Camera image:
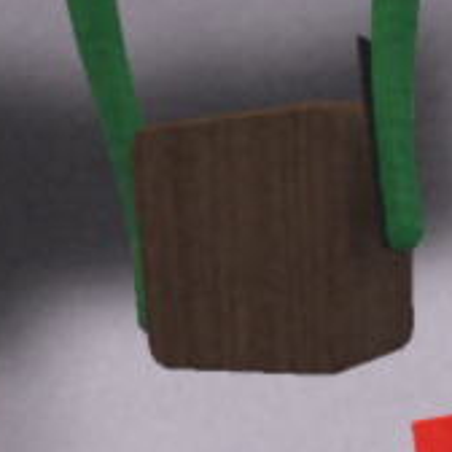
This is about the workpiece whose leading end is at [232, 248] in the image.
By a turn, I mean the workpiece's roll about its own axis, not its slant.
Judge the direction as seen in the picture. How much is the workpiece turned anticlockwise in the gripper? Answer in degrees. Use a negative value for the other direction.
-15
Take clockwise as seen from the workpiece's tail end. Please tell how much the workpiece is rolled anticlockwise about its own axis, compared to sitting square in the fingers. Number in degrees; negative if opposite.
15
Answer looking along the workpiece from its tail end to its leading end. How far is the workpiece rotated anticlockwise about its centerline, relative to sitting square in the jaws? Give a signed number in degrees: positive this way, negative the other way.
15
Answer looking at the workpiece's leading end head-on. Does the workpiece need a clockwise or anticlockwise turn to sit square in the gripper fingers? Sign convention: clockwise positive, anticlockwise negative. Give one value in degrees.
-15
